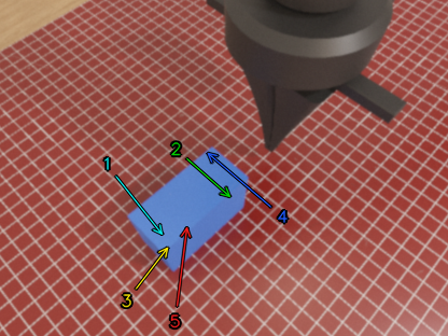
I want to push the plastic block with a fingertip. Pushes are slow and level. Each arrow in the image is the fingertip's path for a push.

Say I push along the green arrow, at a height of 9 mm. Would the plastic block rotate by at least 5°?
Yes.
